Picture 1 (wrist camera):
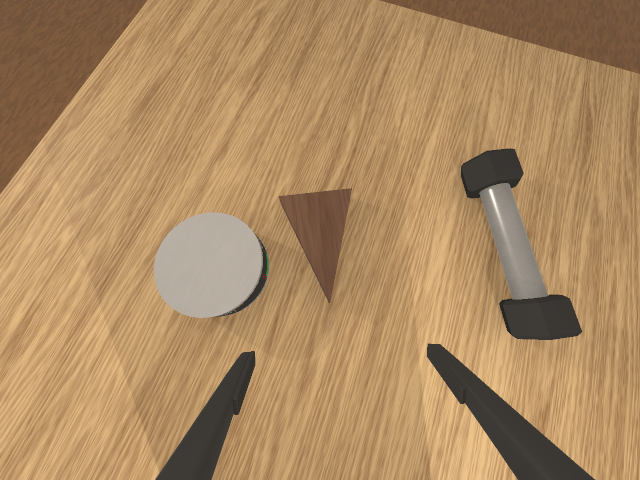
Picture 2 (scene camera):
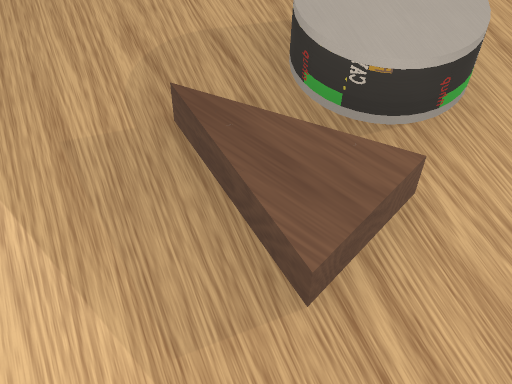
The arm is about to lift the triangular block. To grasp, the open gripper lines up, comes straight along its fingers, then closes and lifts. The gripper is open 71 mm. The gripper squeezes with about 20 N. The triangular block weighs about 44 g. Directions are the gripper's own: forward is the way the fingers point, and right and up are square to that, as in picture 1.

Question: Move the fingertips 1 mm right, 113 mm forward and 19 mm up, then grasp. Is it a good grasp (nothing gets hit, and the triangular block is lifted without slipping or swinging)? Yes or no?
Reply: No

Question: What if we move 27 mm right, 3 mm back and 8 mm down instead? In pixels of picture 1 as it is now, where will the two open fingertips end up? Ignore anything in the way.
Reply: [321, 376] and [492, 368]

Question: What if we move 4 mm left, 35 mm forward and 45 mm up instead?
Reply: [256, 234] and [394, 230]
